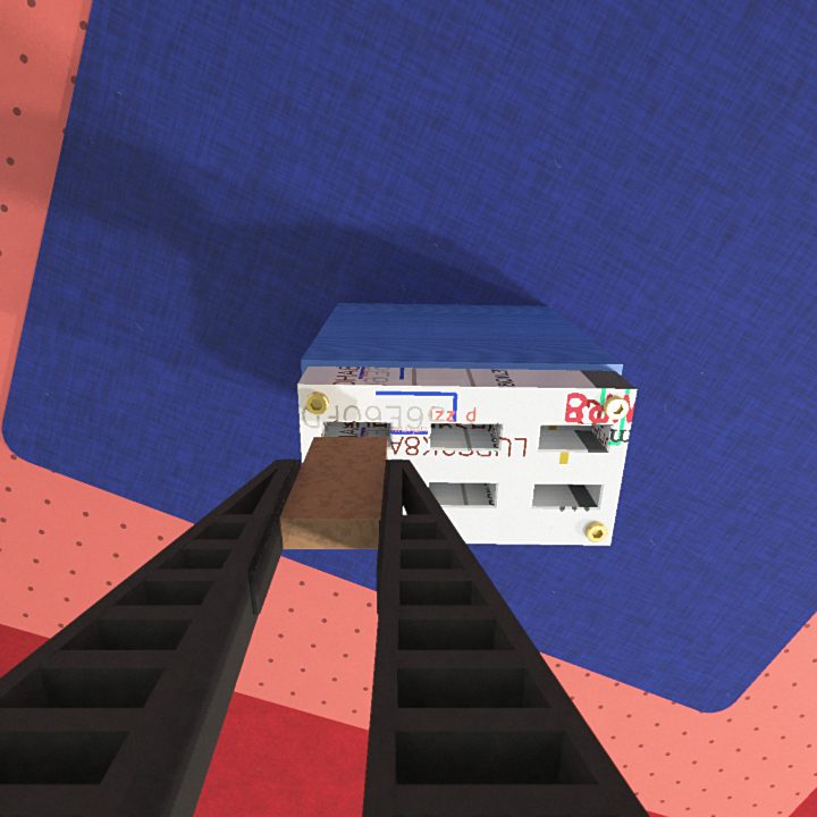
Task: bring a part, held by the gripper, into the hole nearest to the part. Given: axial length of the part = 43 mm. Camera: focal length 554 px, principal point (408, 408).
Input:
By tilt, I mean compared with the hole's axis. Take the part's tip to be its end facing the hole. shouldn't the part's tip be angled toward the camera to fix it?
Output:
yes

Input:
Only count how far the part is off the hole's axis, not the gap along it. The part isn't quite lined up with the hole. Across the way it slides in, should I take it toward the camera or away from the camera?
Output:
away

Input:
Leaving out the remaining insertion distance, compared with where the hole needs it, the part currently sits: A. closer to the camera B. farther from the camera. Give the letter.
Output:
A

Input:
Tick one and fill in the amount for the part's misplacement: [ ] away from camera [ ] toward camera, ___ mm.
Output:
Toward camera, 2.8 mm
